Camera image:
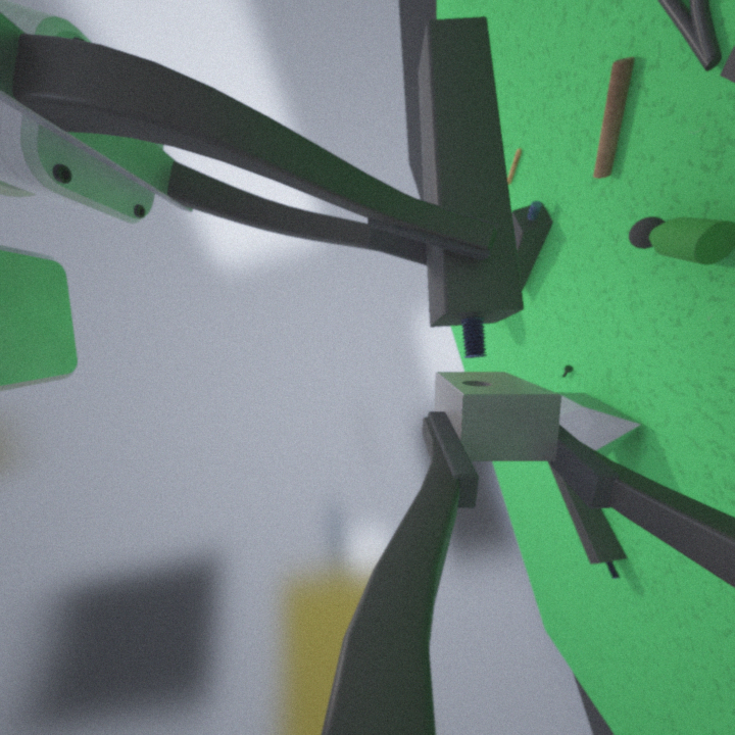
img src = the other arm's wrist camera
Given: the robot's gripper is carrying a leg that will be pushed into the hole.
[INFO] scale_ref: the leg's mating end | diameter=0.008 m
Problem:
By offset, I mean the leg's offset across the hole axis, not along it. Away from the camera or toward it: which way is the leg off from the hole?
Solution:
away
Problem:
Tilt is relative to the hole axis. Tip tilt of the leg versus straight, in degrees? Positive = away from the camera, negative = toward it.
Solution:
-10°
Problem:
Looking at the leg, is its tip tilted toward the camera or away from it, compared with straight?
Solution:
toward
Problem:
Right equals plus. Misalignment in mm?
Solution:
-1 mm
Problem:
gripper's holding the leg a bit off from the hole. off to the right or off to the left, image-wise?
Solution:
to the left
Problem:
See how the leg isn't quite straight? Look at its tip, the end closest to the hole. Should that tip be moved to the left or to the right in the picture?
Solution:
Left
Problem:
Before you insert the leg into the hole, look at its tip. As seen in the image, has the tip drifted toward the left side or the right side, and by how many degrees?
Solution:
The right side, 7 degrees
